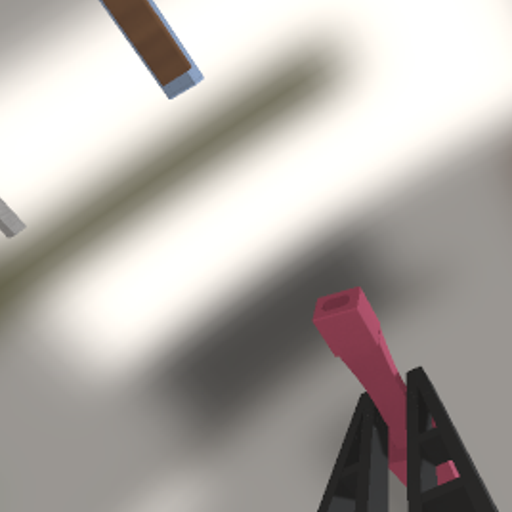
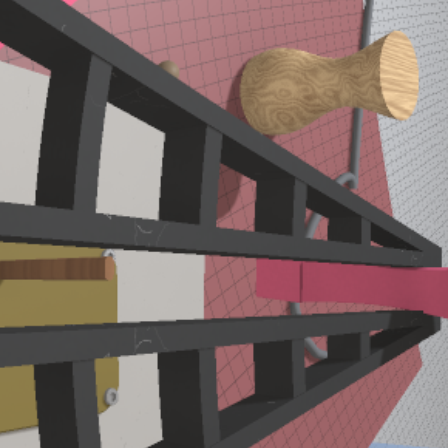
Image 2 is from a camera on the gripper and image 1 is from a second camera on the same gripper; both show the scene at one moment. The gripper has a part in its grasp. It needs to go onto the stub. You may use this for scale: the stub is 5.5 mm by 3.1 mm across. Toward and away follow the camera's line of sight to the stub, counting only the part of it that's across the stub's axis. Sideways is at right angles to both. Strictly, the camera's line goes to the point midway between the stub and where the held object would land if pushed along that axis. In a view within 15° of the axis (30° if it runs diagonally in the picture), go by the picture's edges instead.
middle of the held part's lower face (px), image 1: (335, 302)
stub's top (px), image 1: (177, 76)
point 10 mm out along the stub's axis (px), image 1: (217, 134)
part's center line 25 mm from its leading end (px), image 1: (385, 386)
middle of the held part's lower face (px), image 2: (264, 270)
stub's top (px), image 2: (109, 268)
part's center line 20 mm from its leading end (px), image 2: (351, 281)
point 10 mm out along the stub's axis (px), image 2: (134, 268)
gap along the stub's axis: 47.6 mm
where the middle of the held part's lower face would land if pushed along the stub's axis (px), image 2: (119, 271)
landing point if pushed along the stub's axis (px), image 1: (179, 74)
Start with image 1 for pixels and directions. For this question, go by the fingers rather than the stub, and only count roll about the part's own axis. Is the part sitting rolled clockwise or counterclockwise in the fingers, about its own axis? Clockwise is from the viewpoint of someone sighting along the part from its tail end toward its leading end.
counterclockwise
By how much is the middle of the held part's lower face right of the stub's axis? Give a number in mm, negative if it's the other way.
0.4
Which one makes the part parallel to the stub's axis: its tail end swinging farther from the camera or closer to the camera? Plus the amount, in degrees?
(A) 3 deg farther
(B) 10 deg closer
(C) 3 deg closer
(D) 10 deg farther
B
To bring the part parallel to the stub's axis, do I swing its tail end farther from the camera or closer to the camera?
closer
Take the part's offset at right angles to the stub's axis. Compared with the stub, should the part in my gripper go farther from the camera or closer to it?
It should go closer to the camera.
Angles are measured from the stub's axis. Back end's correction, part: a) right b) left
a
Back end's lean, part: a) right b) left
b
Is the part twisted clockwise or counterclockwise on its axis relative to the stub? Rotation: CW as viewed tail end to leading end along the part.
counterclockwise
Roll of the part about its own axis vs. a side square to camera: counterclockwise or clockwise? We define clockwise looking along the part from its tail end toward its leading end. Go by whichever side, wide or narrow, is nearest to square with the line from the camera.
counterclockwise
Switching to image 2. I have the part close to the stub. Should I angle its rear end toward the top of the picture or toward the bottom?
Top
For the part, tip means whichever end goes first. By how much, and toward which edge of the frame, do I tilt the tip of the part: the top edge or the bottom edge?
6° toward the bottom edge
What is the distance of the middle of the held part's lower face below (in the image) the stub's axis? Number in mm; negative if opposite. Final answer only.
0.8
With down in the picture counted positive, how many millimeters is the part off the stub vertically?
0.8 mm
